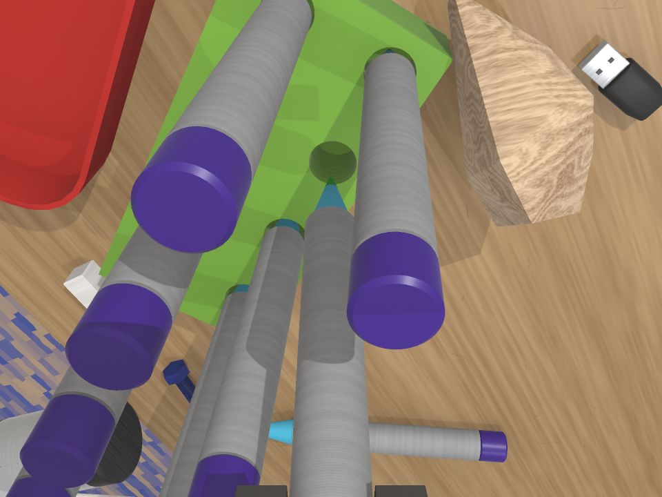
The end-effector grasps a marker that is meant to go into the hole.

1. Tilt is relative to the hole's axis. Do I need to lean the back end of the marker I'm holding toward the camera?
Yes.
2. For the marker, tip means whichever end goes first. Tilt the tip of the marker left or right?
Right
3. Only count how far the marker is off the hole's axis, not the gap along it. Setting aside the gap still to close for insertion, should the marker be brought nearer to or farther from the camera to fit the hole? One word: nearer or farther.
nearer
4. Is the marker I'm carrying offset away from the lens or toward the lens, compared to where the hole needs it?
It's offset away from the lens.
